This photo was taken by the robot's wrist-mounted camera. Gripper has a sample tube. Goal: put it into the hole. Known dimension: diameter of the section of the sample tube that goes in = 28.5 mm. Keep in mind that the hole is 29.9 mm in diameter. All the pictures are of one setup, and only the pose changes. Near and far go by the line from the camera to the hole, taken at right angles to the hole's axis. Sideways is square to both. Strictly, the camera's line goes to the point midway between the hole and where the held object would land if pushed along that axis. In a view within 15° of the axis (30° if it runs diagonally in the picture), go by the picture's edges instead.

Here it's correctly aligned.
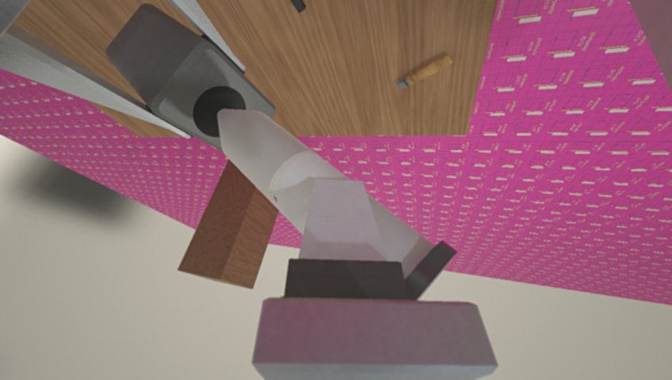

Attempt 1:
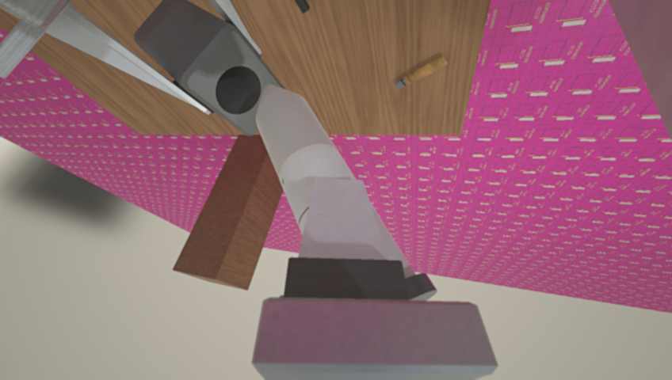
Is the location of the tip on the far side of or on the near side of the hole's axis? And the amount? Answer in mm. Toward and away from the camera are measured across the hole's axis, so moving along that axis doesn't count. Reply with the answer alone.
0 mm
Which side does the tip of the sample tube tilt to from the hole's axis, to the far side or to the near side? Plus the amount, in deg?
9° to the far side
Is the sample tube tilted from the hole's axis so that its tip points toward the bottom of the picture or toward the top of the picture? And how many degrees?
17° up
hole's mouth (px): (239,91)
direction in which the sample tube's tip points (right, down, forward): [-0.41, -0.74, 0.54]
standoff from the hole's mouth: 22 mm

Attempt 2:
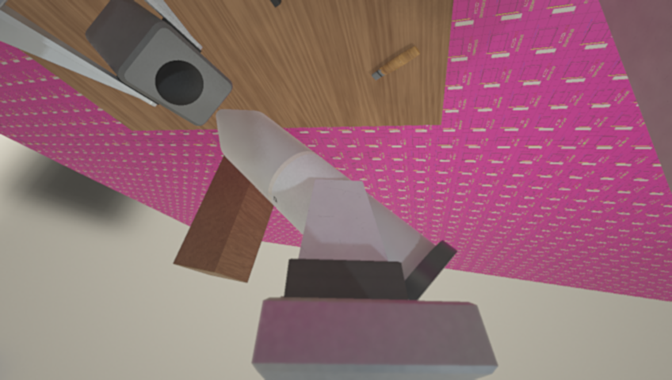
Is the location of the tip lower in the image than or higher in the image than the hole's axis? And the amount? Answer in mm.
6 mm higher
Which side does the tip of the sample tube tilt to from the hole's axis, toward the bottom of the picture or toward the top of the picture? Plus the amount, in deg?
0°
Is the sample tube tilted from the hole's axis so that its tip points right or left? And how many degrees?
0°
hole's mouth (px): (180,83)
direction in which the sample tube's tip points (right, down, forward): [-0.69, -0.56, 0.45]
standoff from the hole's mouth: 59 mm

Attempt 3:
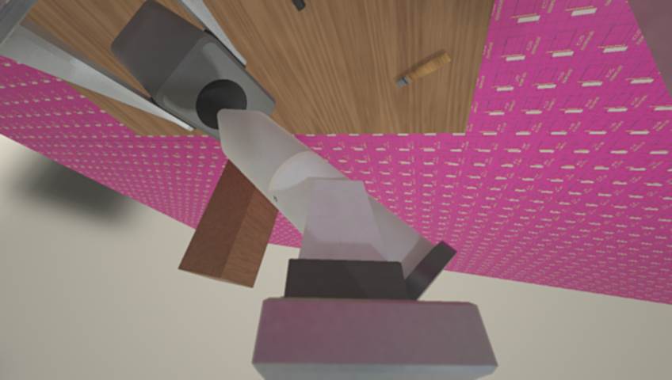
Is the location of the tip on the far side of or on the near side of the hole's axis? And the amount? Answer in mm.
2 mm to the near side
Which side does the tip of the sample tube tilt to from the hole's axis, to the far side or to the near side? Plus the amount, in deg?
0°
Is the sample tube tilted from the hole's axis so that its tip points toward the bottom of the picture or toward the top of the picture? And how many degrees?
0°
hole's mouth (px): (223,105)
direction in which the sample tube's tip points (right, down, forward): [-0.68, -0.57, 0.46]
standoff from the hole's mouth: 8 mm

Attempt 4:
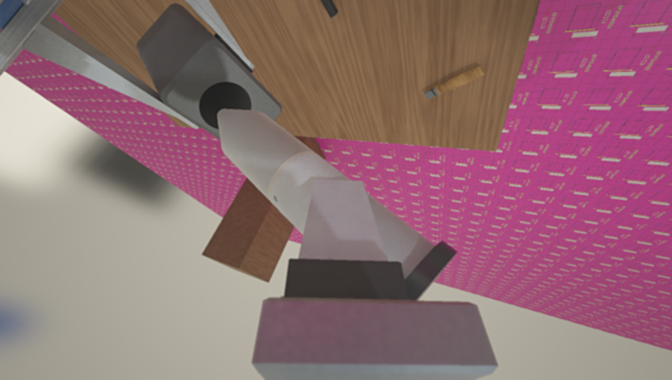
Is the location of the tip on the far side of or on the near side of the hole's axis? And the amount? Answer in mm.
4 mm to the near side
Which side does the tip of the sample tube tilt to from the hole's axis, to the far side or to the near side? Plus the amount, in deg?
3° to the near side
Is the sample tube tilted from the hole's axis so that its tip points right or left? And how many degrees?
8° left
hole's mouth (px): (226,107)
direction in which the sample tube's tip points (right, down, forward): [-0.68, -0.57, 0.46]
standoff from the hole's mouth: 12 mm

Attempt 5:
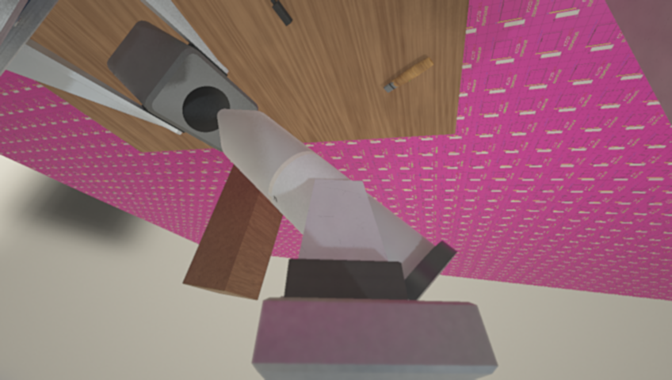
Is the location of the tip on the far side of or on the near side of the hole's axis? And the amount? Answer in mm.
9 mm to the near side
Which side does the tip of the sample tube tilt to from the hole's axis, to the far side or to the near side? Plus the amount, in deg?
2° to the near side
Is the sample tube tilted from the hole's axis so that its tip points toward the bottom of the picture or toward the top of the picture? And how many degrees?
3° up
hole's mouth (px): (207,110)
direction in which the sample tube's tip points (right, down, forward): [-0.68, -0.57, 0.46]
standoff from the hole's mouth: 29 mm

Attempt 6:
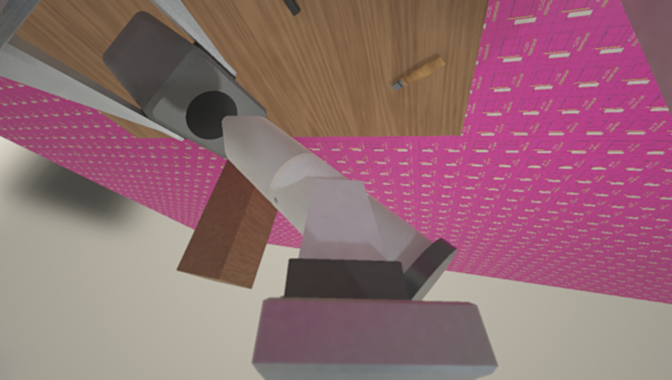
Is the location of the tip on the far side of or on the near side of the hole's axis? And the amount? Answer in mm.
1 mm to the far side
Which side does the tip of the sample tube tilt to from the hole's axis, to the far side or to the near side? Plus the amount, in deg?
3° to the far side
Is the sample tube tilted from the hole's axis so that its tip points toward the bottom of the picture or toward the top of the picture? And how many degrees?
0°
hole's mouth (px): (213,116)
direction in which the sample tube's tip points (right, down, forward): [-0.67, -0.54, 0.51]
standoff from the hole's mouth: 11 mm

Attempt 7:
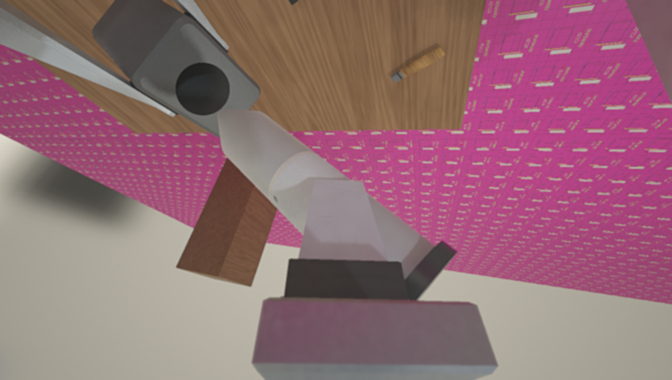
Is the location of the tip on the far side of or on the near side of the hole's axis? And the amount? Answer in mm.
5 mm to the far side
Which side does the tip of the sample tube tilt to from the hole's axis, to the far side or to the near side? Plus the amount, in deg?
0°
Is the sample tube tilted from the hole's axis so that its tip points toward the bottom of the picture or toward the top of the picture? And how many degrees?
0°
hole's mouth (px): (204,90)
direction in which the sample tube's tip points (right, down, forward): [-0.68, -0.57, 0.46]
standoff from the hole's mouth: 19 mm
